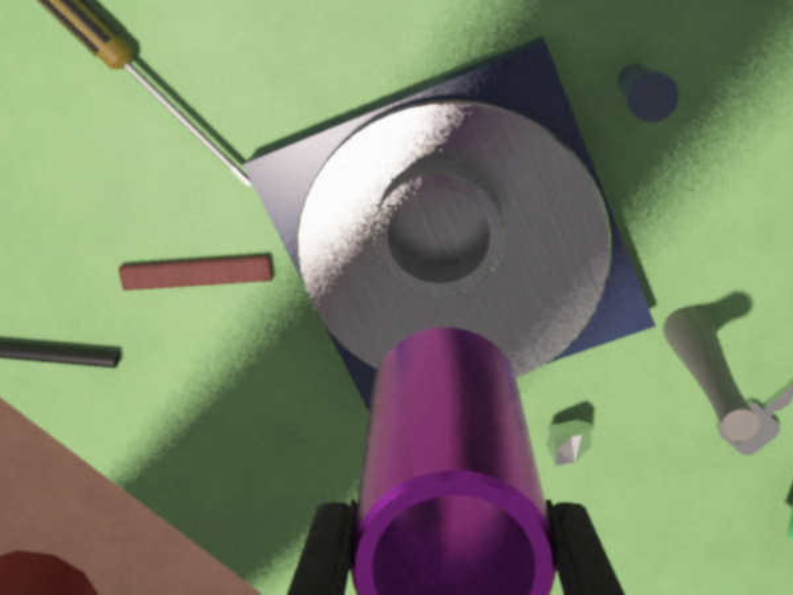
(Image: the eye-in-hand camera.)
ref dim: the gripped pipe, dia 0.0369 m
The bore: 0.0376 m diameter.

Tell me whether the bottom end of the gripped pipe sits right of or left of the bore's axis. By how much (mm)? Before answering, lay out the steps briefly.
Tip at (445, 395), bore at (438, 236)
Gap along the axis ≈ 88.4 mm
Pushed straight in, it lands at (451, 247)
Its miss has a component of 13.6 px right
Scale that way ≈ 2.73 px/mm
Offset = 13.6 / 2.73 = 5.0 mm
Answer: right, 5.0 mm

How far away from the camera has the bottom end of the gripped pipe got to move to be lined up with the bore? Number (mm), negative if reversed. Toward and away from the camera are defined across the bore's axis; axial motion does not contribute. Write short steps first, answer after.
Tip at (445, 395), bore at (438, 236)
Gap along the axis ≈ 88.4 mm
Pushed straight in, it lands at (451, 247)
Its miss has a component of 9.3 px farther from the camera
Scale that way ≈ 2.52 px/mm
Offset = 9.3 / 2.52 = 3.7 mm
Answer: -3.7

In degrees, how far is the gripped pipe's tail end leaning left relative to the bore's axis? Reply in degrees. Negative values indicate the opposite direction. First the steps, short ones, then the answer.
Tip at (445, 395)
50 mm back along its center line: (452, 539)
If it were straight, that would be at (438, 560)
The difference has a component of 12.5 px right
At about 5.37 px/mm, that's 12.5 / 5.37 = 2.3 mm
Its tail end leans asin(2.3 / 50) = 3° that way, so its tip points left
Answer: -3

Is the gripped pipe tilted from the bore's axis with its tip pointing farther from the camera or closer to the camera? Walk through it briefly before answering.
Tip at (445, 395)
50 mm back along its center line: (452, 539)
If it were straight, that would be at (438, 560)
The difference has a component of 20.9 px closer to the camera
At about 4.35 px/mm, that's 20.9 / 4.35 = 4.8 mm
Its tail end leans asin(4.8 / 50) = 6° that way, so its tip points farther from the camera
Answer: farther
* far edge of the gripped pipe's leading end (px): (441, 461)
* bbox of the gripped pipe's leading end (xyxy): [372, 327, 518, 461]
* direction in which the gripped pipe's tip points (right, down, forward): [-0.01, -0.17, 0.98]
